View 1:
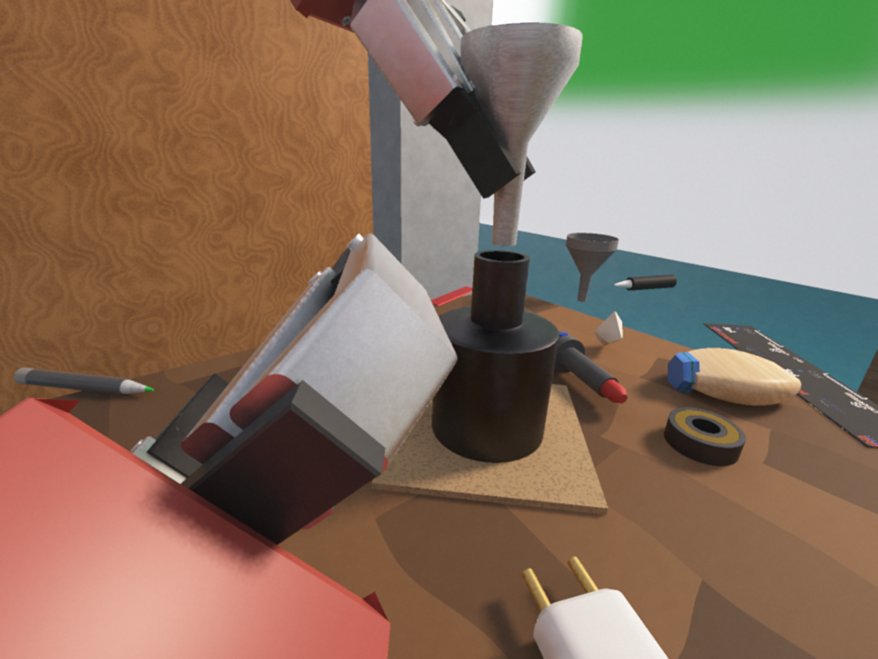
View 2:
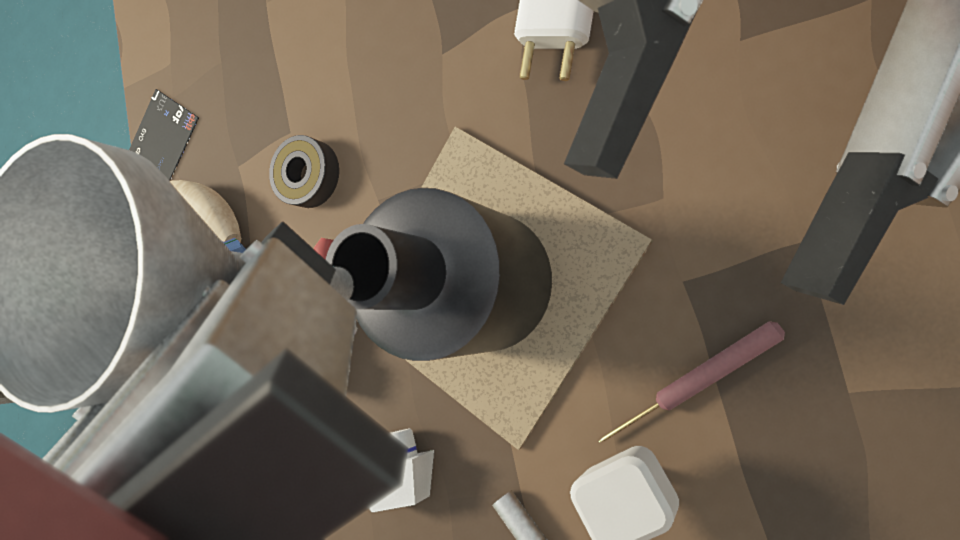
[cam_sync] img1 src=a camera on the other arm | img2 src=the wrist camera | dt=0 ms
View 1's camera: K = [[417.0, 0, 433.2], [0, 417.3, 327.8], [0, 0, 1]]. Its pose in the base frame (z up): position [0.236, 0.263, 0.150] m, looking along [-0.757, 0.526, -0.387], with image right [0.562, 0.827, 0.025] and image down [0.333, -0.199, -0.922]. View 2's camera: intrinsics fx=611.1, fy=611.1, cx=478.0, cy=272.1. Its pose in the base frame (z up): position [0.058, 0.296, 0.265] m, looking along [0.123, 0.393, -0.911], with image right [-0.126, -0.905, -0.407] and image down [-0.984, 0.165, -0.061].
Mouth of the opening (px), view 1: [501, 255]
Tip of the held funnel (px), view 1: [504, 243]
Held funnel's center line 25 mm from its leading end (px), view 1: [508, 191]
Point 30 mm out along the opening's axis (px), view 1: [507, 191]
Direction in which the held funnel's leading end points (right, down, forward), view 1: [-0.01, 0.92, 0.38]
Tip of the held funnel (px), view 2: [337, 286]
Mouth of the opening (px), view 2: [359, 266]
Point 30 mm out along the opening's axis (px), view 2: [295, 258]
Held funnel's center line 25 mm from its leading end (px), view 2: [281, 283]
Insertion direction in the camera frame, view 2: [0.41, 0.06, 0.91]
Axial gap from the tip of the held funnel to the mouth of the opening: 4.4 mm
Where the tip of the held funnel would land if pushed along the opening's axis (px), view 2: [345, 287]
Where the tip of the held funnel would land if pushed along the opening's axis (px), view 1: [503, 252]

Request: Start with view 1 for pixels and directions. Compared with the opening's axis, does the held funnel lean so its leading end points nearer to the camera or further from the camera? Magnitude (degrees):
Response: 0°

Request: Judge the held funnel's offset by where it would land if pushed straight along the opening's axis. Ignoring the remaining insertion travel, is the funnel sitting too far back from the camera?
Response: Yes.
